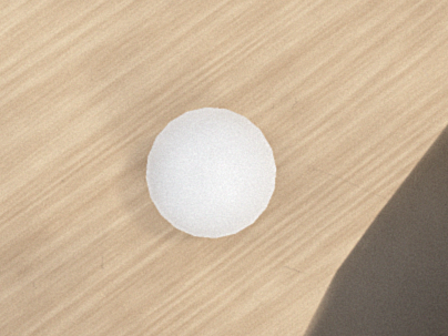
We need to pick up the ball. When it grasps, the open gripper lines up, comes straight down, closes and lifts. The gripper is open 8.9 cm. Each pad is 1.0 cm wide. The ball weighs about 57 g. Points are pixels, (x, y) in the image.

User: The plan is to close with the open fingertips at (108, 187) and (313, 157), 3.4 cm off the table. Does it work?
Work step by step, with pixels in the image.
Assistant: Way in: clear.
The fingers overlap it by 2.3 cm from their tips.
Width at the pads: 5.5 cm
Once gripped, the pads press on it about 10° from head-on.
Weight: about 57 g
Center of mass: (211, 173), 0.0 cm horizontally from the middle of where it's gripped
The pads can hold that.
Answer: Yes.
